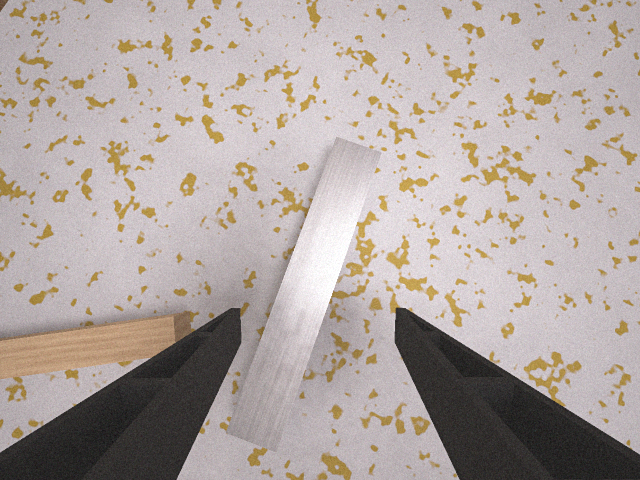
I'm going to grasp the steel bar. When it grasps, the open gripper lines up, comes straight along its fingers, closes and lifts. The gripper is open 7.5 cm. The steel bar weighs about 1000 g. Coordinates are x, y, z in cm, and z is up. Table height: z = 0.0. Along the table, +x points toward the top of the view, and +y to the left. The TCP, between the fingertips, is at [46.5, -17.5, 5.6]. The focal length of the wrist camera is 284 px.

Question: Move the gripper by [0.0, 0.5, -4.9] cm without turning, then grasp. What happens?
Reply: It swings in the fingers, since they grip too far from its center of mass.

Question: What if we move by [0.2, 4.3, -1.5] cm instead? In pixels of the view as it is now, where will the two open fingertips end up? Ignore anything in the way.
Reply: [168, 315] and [307, 315]

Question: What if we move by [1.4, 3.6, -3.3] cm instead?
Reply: [197, 290] and [321, 290]
